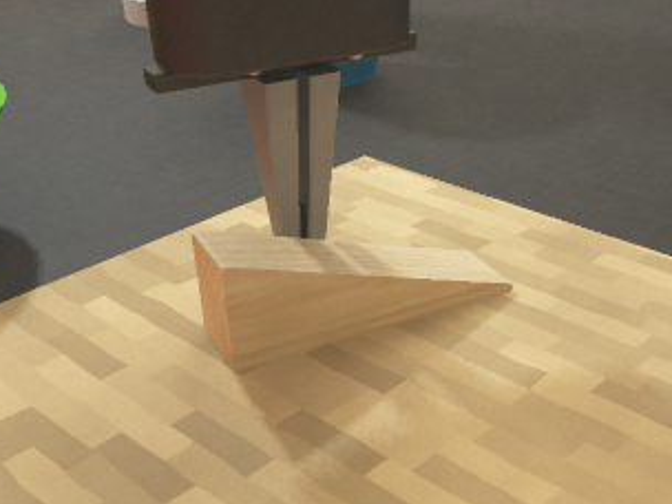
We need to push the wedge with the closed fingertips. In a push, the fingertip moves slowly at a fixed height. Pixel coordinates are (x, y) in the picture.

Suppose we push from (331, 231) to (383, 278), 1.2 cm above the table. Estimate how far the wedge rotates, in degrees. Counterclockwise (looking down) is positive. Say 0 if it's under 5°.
-26
